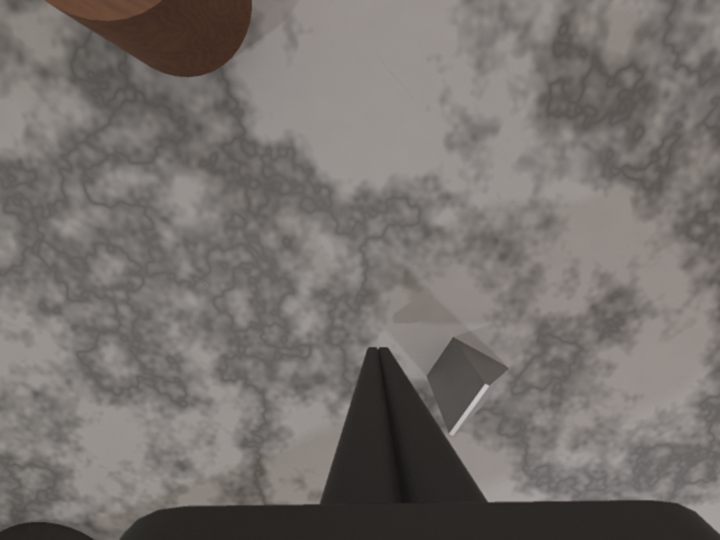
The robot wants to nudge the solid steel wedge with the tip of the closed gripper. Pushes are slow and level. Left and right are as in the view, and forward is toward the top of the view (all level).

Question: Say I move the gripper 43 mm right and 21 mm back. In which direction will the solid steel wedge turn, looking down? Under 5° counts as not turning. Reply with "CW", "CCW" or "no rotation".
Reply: no rotation

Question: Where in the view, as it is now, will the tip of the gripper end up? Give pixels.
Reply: (464, 391)

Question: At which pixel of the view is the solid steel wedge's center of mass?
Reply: (468, 383)

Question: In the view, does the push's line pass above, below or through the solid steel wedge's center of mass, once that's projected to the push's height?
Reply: Through it
